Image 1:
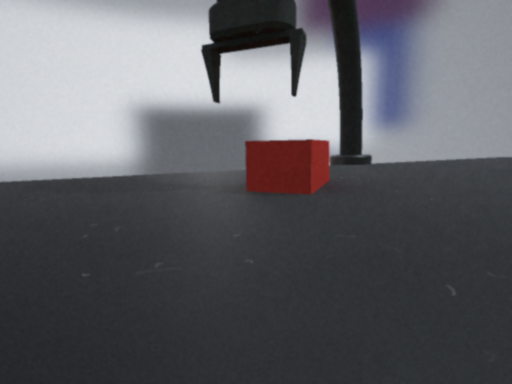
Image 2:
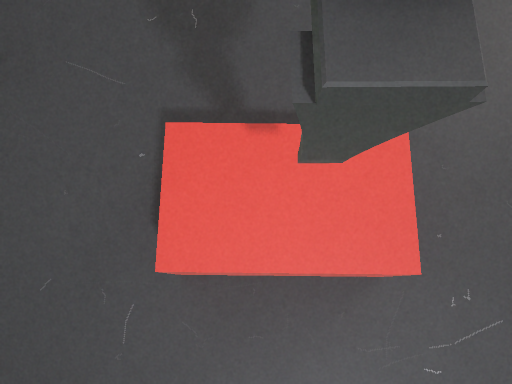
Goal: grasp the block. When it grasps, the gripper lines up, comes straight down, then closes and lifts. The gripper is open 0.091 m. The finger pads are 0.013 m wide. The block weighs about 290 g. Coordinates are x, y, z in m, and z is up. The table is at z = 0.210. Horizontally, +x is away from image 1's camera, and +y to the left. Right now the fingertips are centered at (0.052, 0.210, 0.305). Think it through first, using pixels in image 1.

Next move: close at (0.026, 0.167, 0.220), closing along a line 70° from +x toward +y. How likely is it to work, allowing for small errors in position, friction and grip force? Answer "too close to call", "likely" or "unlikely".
Open fingertips: (254, 176) and (337, 177)
Their height above the table: 0.010 m
Way in: clear.
The fingers overlap it by 0.039 m from their tips.
Width at the pads: 0.063 m
Once gripped, the pads press on it head-on.
Weight: about 290 g
Center of mass: (292, 163), 0.003 m horizontally from the middle of where it's gripped
The pads can hold that.
Answer: likely
